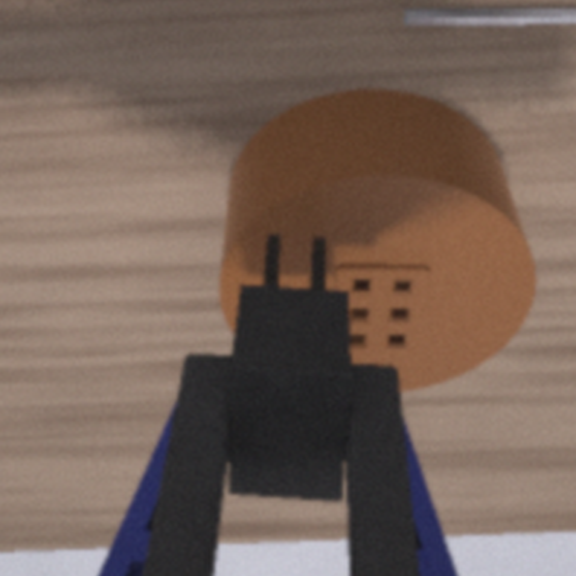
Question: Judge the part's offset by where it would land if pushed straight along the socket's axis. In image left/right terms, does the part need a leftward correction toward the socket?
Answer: No
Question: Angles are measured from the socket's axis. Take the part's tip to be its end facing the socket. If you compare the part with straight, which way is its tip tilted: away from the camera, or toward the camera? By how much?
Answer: Away from the camera, 7 degrees
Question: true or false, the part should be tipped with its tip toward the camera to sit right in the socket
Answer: true
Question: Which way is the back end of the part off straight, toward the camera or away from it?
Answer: Toward the camera, by 7°.
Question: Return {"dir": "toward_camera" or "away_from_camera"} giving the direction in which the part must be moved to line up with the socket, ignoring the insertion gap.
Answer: {"dir": "away_from_camera"}
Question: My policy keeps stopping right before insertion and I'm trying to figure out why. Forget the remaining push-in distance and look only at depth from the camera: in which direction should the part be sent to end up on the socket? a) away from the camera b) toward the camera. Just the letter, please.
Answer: a
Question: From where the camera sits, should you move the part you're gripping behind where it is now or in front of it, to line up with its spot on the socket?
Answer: Behind
